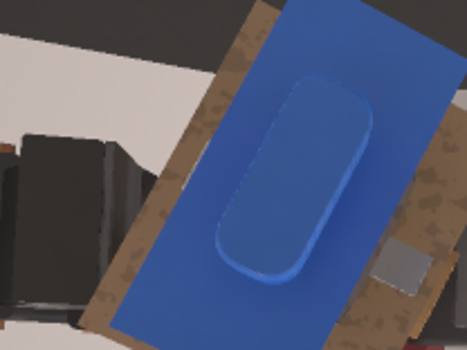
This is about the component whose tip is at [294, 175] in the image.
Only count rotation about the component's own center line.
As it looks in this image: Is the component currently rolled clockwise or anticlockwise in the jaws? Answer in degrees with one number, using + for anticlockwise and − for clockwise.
-24

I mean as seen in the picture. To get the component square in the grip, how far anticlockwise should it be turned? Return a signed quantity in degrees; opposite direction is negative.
24

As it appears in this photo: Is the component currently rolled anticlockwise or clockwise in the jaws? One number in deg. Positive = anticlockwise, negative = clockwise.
-24

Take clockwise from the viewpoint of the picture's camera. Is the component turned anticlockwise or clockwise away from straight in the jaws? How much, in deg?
clockwise, 24°
